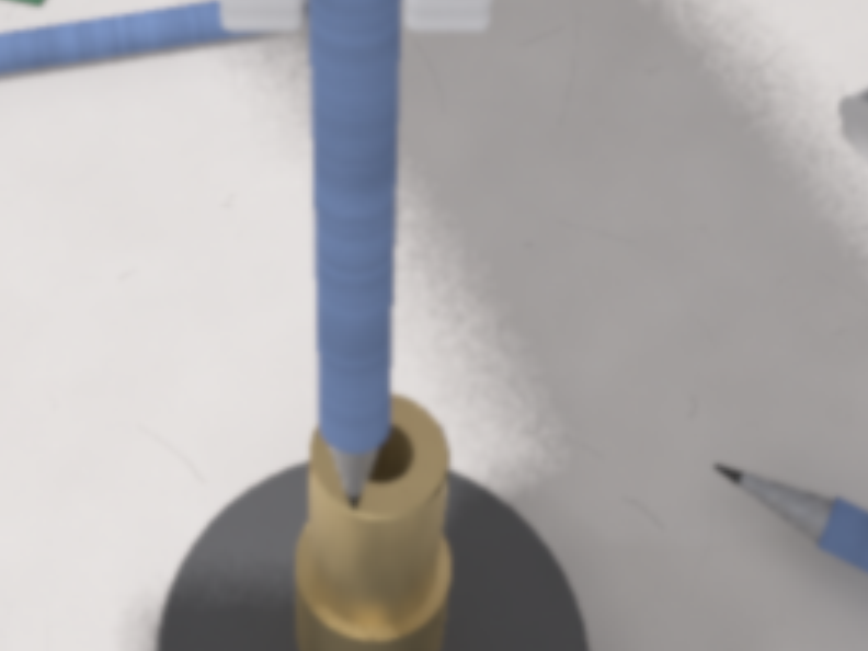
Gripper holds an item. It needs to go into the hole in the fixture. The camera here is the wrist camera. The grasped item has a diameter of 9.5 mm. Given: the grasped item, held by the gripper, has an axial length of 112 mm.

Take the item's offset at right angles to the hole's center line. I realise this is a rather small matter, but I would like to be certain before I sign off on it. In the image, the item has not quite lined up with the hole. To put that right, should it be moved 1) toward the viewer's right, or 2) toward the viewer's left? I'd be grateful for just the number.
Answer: 1
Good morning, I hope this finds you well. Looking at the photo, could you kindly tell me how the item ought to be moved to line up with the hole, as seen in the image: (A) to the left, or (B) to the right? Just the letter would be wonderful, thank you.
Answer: B
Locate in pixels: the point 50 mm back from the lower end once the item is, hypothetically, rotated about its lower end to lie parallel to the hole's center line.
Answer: [362, 291]
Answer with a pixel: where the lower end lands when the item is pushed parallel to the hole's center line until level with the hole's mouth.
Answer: [354, 508]
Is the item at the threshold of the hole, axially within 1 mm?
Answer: Yes
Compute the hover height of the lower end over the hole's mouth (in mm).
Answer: 0.2 mm
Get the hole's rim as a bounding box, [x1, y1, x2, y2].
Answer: [344, 420, 414, 483]
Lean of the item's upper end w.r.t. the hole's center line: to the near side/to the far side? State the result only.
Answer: Far side
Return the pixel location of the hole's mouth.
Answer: [379, 451]
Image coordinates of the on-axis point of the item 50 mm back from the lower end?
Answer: [354, 281]
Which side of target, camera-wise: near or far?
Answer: Near.
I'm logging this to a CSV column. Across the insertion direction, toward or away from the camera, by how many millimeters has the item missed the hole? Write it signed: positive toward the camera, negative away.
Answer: 8.8
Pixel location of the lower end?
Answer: [354, 507]
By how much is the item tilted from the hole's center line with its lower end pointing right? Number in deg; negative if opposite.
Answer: 1
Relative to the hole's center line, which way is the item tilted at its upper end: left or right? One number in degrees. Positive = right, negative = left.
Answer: -1
